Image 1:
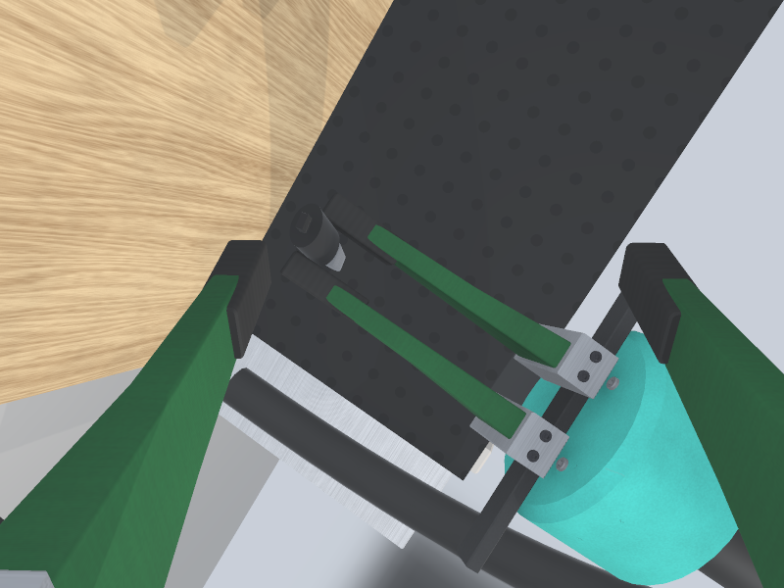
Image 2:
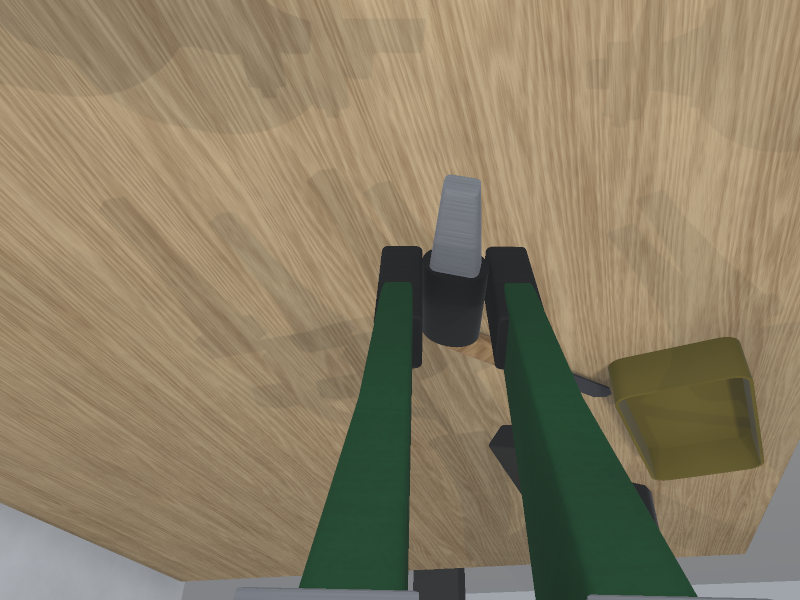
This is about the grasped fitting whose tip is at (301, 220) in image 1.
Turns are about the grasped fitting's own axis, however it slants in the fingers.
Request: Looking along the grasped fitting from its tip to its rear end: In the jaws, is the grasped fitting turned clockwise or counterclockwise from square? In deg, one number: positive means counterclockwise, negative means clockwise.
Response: 13
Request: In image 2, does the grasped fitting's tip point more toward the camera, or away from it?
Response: Away
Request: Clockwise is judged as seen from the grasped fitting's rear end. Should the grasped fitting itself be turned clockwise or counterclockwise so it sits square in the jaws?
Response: Counterclockwise
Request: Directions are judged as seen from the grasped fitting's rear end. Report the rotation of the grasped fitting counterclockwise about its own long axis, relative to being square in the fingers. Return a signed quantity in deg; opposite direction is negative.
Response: -13
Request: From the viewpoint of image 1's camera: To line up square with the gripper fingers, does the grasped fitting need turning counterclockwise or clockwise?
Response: Clockwise
